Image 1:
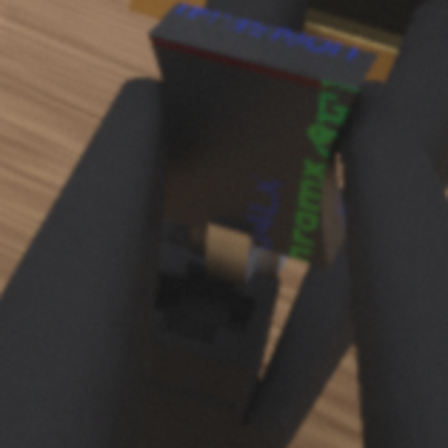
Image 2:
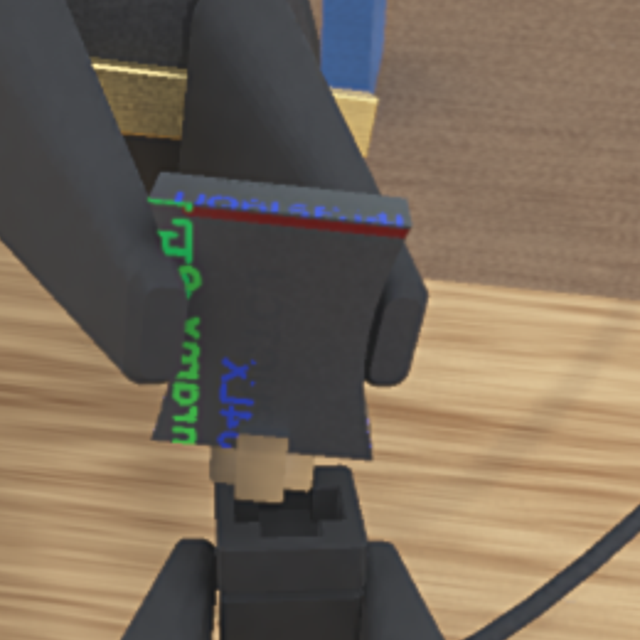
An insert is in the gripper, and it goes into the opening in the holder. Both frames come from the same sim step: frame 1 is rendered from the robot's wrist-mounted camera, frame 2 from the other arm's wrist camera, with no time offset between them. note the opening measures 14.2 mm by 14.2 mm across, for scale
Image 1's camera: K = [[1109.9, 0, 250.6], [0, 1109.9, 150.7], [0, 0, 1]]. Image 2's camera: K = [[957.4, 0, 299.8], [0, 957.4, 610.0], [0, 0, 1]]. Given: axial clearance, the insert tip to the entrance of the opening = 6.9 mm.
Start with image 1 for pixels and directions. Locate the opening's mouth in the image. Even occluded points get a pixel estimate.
(201, 300)
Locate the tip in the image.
(240, 254)
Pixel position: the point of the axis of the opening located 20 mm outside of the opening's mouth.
(220, 187)
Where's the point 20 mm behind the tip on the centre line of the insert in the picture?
(253, 133)
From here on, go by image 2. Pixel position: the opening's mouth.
(287, 503)
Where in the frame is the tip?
(261, 474)
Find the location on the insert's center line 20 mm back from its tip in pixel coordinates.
(273, 320)
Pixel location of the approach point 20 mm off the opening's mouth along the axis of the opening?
(291, 362)
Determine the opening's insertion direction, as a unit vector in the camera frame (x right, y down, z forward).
[-0.03, 0.76, 0.65]
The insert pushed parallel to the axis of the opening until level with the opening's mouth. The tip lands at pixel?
(261, 519)
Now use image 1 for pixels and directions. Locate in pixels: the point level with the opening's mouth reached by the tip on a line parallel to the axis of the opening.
(233, 291)
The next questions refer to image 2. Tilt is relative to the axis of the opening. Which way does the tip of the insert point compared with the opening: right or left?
Left
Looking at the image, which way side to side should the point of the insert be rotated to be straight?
Right
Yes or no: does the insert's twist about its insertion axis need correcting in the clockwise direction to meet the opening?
No
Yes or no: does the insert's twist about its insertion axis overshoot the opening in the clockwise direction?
Yes
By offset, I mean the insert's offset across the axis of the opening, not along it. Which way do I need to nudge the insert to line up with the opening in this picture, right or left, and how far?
Right, 3.4 mm
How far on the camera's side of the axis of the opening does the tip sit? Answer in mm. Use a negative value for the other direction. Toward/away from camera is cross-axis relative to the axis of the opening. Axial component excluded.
+3.8
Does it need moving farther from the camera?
Yes.
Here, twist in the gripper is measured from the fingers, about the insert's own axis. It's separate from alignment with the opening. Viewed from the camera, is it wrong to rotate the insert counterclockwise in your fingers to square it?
No
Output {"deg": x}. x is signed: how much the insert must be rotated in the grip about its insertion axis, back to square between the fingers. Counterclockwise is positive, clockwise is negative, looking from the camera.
{"deg": 20}
